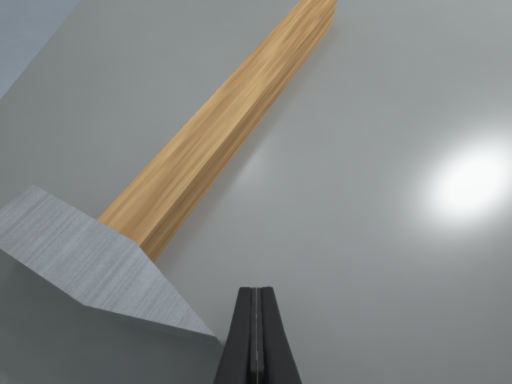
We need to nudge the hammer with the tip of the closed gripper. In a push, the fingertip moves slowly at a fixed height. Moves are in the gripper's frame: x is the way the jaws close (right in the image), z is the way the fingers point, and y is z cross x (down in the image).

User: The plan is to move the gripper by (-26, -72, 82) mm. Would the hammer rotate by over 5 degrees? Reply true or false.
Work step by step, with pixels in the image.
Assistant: The push goes from (256, 307) to (206, 101).
In the image, it goes mostly up.
The center of mass is at (122, 231).
The push's line passes right of the center of mass.
Pushing up, right of the center of mass, turns it counterclockwise.
Answer: true

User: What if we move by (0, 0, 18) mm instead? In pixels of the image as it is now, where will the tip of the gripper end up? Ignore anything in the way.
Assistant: (255, 279)

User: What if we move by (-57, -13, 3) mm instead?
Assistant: (96, 273)
